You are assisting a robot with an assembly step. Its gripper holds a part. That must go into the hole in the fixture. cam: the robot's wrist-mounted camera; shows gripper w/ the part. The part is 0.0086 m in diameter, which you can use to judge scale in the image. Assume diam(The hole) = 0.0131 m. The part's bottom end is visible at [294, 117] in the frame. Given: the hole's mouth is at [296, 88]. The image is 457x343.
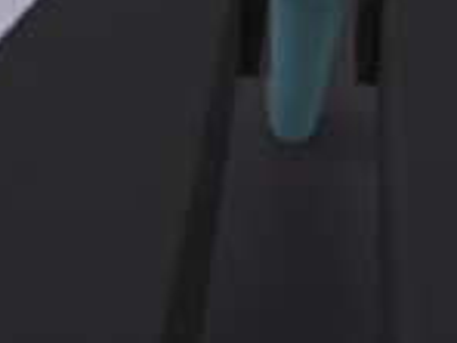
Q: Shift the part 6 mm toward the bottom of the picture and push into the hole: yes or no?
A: No. That move goes the wrong way. Move the part 6 mm toward the top of the picture. Then slide it straight in.
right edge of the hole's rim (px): [331, 88]
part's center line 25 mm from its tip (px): [297, 93]
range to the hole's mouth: 24.6 cm
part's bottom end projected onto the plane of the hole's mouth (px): [294, 121]
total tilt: 2°
